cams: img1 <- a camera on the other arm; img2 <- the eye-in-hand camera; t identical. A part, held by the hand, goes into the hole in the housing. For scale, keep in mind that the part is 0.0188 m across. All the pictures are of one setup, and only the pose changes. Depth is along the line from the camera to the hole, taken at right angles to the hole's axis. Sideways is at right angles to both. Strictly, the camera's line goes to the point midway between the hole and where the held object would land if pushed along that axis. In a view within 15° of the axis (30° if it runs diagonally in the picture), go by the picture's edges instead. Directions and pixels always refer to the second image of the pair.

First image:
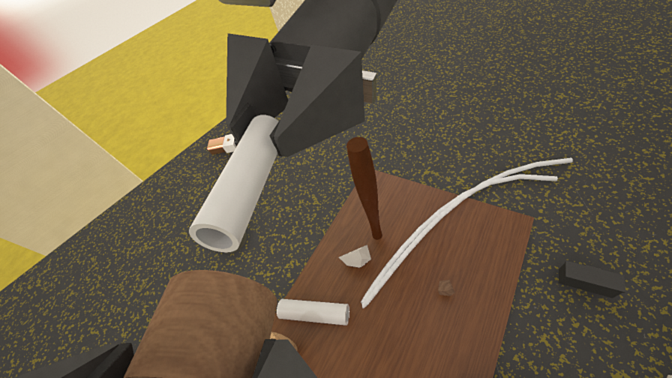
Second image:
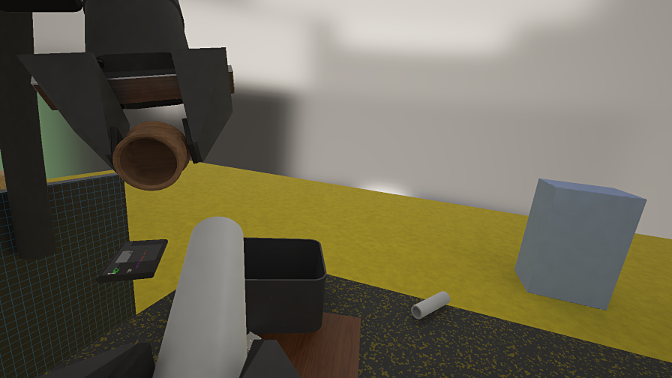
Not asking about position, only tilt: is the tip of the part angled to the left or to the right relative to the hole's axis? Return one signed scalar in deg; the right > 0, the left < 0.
2.5

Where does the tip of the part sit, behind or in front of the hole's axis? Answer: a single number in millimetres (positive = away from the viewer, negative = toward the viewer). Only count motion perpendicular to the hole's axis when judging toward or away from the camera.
13

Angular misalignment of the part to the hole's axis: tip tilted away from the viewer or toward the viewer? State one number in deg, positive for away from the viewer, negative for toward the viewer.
-2.7
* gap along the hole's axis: 30 mm

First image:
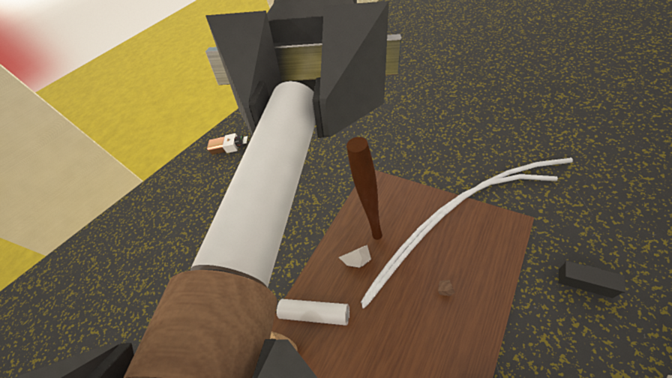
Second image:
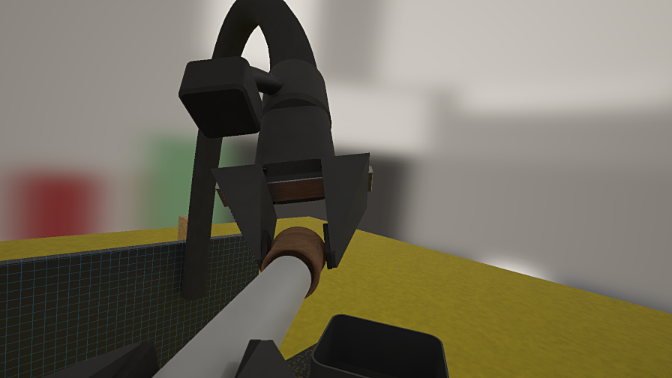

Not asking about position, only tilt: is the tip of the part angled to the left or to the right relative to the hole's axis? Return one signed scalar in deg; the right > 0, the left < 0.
7.0

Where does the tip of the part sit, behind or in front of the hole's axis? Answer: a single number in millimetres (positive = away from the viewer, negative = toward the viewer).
0

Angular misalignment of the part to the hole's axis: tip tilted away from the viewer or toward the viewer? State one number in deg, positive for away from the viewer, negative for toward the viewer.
2.5
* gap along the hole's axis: 3 mm

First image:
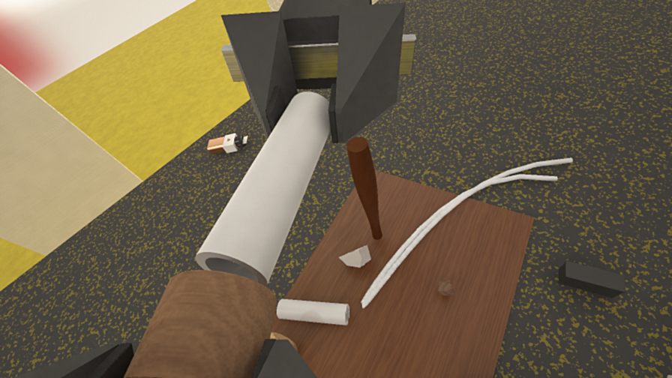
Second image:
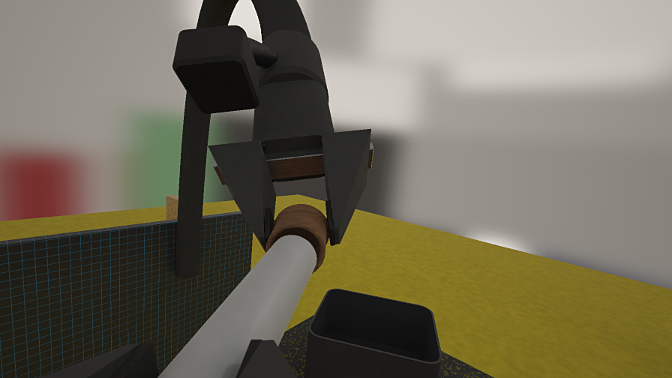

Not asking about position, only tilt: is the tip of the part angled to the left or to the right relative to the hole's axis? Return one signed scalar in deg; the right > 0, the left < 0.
9.4

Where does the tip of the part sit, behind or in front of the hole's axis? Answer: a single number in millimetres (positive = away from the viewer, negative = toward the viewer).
0

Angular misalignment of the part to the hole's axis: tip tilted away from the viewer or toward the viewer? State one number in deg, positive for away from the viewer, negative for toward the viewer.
-2.9
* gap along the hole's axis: 5 mm

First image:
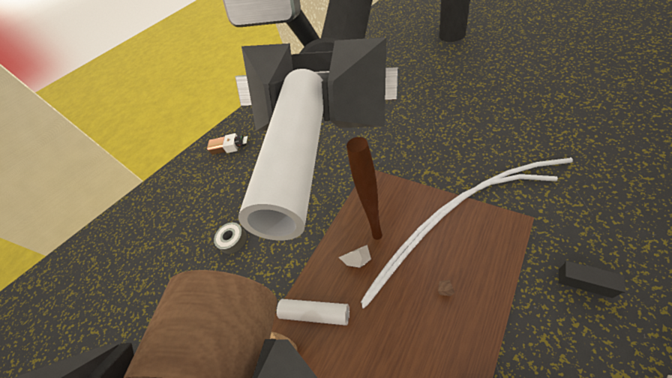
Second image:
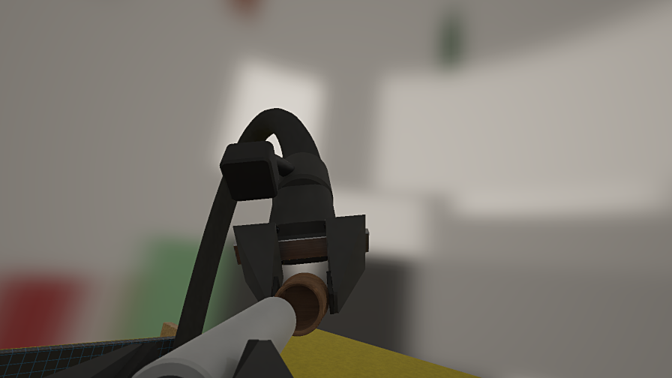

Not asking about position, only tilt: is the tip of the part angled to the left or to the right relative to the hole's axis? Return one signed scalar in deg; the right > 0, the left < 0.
0.2

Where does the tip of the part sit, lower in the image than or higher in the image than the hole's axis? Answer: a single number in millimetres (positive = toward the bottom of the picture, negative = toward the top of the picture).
1

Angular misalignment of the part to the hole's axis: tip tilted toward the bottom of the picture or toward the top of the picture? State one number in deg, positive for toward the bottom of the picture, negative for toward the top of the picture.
2.1
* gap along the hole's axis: 21 mm

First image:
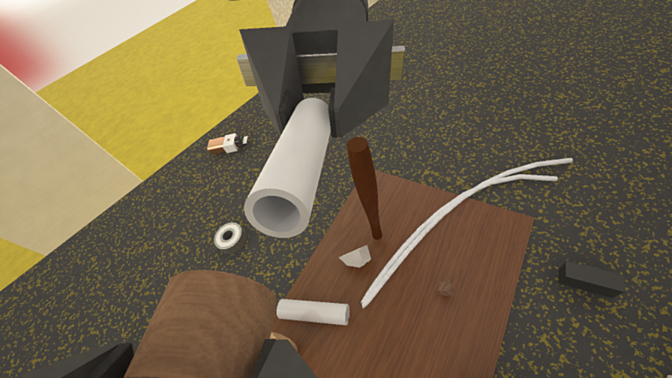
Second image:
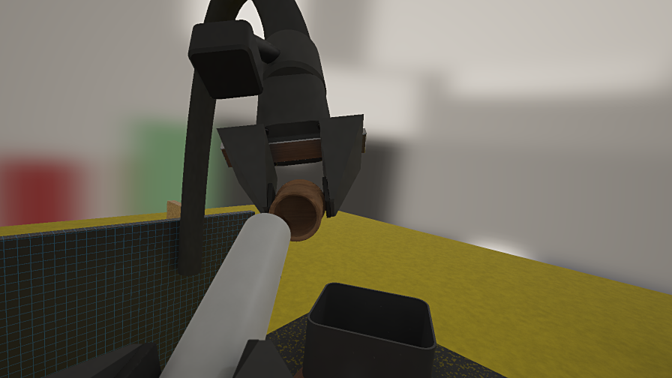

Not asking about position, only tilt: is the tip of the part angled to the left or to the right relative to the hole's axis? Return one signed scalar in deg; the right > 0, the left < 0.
-5.1

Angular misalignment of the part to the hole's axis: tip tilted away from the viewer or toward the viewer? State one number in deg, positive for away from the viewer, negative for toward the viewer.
-10.1
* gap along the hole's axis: 23 mm

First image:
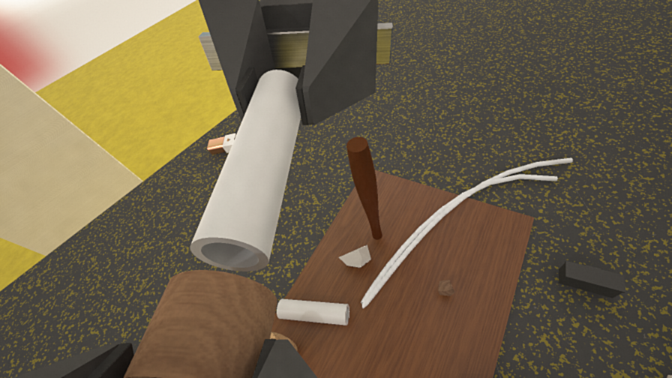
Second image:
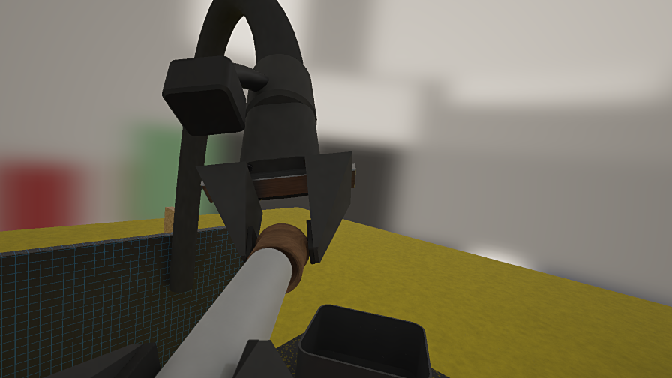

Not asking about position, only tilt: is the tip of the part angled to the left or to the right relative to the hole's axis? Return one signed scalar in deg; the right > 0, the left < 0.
1.7

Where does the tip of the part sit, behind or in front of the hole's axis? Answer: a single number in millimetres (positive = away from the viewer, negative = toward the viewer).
-4

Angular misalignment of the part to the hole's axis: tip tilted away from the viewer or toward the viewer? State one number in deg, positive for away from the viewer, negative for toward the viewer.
3.2
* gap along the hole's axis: 8 mm
